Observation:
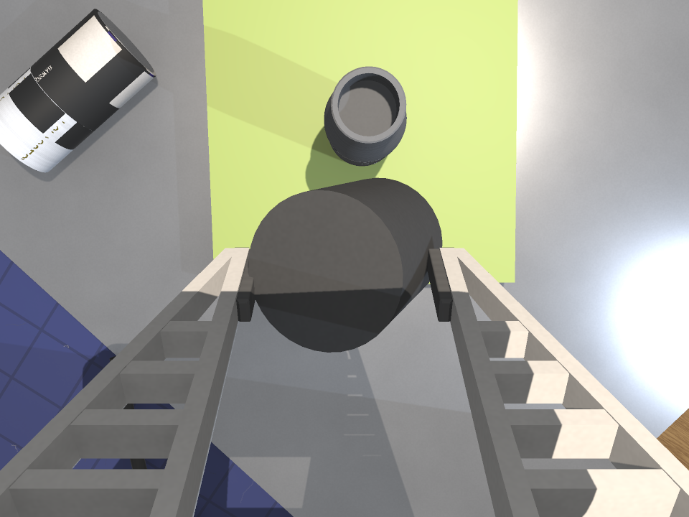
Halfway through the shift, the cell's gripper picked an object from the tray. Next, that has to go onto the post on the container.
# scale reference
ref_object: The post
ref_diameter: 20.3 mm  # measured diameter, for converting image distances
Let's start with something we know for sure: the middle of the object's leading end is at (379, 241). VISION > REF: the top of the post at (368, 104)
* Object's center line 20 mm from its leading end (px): (346, 259)
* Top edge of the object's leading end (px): (378, 177)
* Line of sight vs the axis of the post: 7°
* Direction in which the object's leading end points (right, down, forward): [0.33, -0.18, 0.93]
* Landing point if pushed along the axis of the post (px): (371, 226)
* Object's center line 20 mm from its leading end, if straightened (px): (384, 252)
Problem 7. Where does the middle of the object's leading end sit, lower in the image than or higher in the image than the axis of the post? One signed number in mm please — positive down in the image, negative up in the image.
33
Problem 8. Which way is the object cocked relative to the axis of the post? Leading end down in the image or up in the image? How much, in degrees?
4° up
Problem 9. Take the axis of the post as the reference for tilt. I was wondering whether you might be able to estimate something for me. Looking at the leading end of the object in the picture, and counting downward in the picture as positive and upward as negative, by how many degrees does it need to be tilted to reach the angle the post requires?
+4°
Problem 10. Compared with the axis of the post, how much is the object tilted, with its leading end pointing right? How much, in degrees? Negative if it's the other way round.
19
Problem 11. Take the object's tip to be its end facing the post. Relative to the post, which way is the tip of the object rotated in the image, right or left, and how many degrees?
Right, 19 degrees
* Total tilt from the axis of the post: 19°
